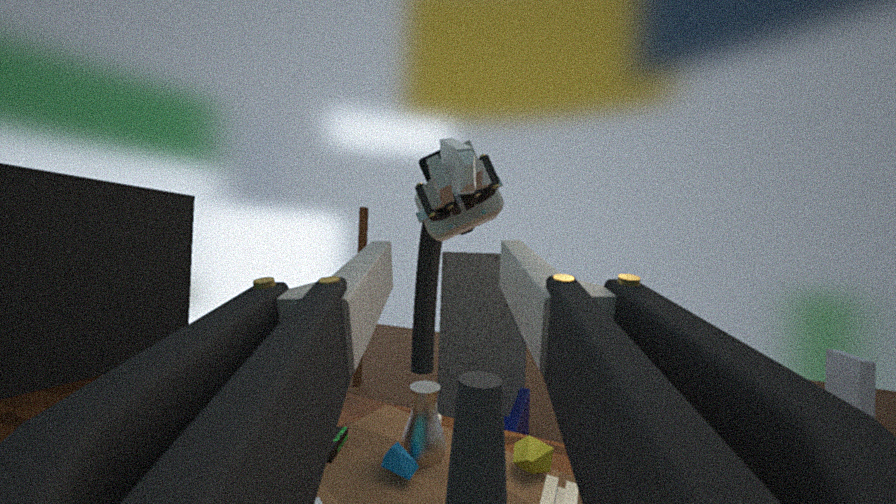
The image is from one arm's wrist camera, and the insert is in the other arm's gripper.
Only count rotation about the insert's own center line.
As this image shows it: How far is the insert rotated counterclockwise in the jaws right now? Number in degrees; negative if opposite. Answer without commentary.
-18

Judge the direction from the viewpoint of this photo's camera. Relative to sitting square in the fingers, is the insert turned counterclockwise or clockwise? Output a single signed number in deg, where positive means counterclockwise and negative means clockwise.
-18

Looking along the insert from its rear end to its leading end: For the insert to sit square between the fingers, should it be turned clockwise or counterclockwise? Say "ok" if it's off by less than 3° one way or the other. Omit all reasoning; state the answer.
clockwise

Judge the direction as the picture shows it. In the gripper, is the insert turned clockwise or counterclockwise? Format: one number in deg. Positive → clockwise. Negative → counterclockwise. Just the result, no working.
18
